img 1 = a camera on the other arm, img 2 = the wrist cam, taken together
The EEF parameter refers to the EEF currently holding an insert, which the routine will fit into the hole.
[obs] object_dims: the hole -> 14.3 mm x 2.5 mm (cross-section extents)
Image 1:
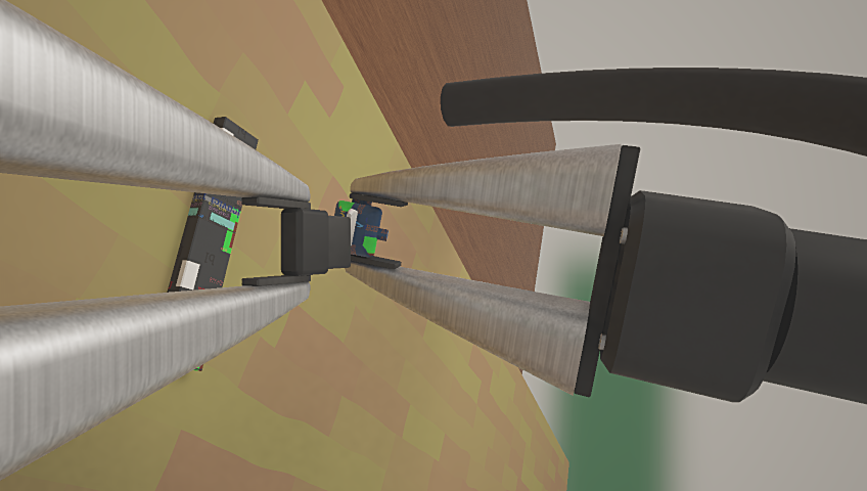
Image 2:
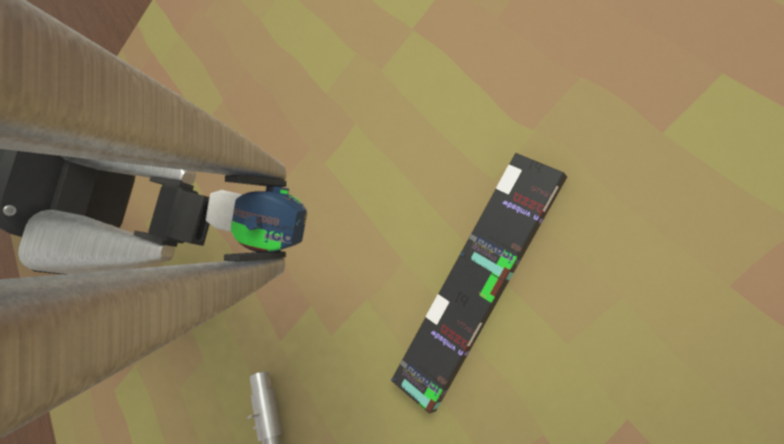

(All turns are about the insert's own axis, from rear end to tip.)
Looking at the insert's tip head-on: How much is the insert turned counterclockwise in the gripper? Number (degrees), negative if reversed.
-4.0

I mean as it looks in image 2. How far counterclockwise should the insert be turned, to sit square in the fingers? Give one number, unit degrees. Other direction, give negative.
-4.0

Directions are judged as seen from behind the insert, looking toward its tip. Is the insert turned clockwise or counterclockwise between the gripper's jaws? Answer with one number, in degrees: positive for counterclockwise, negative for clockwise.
4.0

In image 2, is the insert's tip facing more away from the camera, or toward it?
Away
